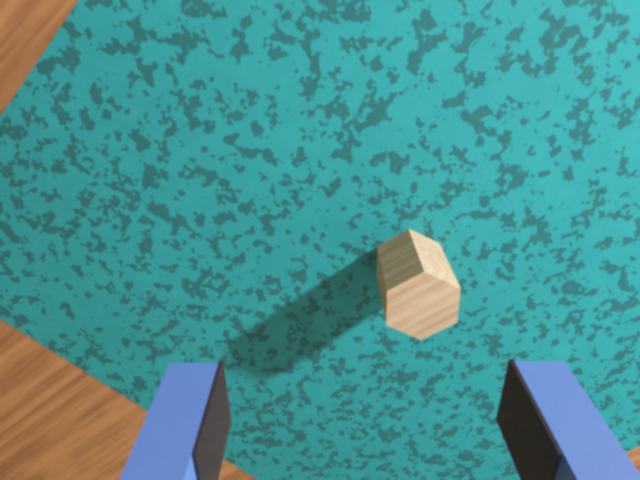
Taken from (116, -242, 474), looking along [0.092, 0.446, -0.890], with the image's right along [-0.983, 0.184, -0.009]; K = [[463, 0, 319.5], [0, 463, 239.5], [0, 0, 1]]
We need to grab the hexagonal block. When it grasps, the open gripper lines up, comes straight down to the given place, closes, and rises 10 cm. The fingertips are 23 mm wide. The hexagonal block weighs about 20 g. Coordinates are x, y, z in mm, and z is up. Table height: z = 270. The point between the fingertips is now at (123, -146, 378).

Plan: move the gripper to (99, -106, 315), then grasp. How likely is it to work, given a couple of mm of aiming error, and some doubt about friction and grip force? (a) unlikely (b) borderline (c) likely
a

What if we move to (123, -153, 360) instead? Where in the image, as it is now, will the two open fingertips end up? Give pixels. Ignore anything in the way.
(232, 328) and (481, 327)

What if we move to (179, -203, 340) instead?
(24, 186) and (270, 183)

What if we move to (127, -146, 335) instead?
(237, 303) and (447, 301)

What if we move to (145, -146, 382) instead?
(145, 413) and (422, 412)
